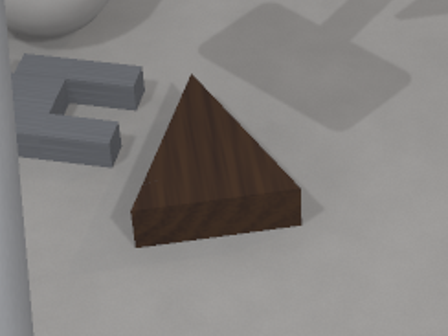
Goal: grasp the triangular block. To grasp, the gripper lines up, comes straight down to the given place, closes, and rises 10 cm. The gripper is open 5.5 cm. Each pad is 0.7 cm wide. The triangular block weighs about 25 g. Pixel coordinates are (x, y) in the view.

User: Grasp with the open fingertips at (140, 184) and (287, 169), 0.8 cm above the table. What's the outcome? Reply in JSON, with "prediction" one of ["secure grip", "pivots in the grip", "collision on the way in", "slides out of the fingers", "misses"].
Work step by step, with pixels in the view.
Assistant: Way in: clear.
The fingers overlap it by 1.0 cm from their tips.
Width at the pads: 4.5 cm
Once gripped, the pads press on it about 25° from head-on.
Weight: about 25 g
Center of mass: (209, 173), 0.1 cm horizontally from the middle of where it's gripped
The pads can hold that.
Answer: {"prediction": "secure grip"}
